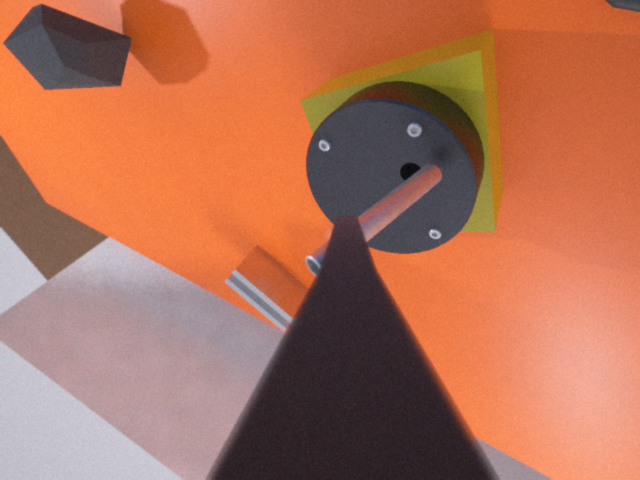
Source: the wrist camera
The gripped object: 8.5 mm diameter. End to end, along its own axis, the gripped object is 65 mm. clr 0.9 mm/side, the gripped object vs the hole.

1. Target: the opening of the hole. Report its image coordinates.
(411, 173)

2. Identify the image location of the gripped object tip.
(432, 173)

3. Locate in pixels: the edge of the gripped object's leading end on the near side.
(436, 165)

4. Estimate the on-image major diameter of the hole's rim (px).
24

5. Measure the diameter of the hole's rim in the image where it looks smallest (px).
20

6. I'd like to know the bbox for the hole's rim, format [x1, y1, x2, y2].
[399, 162, 423, 183]

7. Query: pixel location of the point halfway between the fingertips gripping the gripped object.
(347, 239)

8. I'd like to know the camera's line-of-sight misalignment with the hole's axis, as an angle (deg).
32.9

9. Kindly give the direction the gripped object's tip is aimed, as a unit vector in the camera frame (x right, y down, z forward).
[0.72, -0.54, 0.43]

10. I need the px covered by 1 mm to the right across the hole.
2.3

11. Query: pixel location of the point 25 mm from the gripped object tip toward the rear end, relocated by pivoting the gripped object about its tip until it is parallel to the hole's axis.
(414, 208)

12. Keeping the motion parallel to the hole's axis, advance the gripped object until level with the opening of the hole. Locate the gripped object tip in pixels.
(436, 164)

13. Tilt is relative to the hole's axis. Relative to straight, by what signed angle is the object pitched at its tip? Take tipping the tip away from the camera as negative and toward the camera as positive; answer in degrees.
+8.7°

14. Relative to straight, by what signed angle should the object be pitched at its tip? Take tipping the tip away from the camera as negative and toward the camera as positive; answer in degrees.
-8.7°

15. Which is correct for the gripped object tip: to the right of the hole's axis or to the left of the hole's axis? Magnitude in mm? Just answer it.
7.7 mm right

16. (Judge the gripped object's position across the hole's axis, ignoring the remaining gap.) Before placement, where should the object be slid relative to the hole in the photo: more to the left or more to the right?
It should be slid more to the left.

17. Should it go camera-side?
No.

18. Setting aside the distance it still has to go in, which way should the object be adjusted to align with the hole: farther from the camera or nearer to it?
Farther

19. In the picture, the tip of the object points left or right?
right

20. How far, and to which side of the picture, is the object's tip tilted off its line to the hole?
17.2° to the right

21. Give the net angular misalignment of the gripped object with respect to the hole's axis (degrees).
19.2
